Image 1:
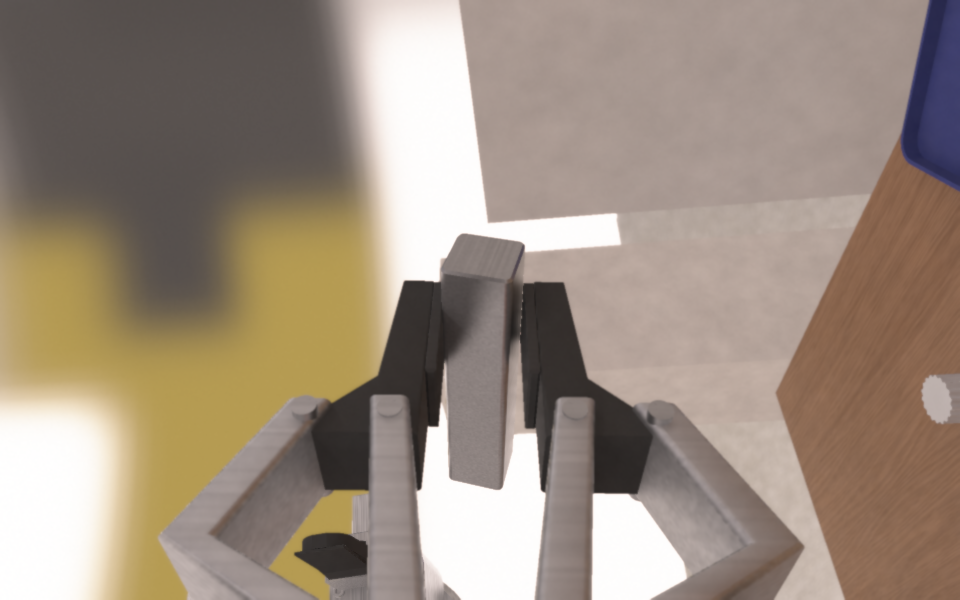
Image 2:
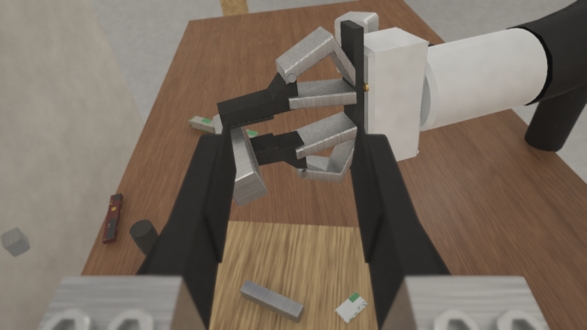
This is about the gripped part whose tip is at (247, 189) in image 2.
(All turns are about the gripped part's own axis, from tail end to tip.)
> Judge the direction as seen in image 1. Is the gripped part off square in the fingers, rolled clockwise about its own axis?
yes

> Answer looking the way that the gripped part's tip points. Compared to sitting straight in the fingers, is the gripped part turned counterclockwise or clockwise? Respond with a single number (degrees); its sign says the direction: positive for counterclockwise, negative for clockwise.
-14
